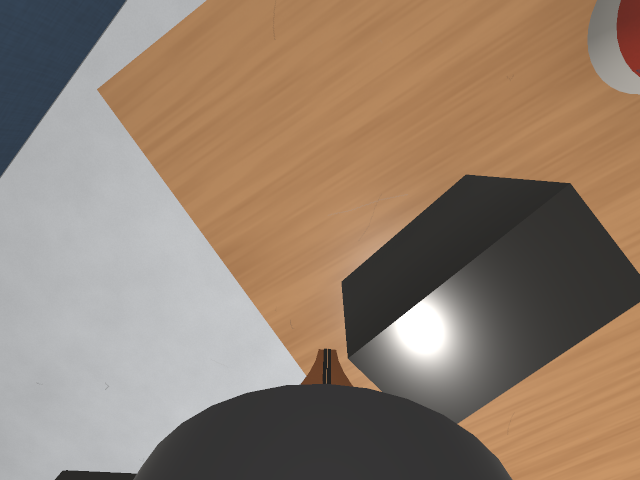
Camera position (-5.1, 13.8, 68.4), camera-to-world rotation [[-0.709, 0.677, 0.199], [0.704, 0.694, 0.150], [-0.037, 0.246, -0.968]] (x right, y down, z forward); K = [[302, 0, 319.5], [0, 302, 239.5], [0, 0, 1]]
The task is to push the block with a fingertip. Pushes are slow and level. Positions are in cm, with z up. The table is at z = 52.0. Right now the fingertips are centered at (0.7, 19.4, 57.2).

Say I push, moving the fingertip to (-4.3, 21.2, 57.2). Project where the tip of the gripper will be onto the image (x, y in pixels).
(446, 312)

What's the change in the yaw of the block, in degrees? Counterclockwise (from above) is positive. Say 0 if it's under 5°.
0

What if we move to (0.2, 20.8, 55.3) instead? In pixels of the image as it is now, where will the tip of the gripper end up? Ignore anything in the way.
(354, 344)
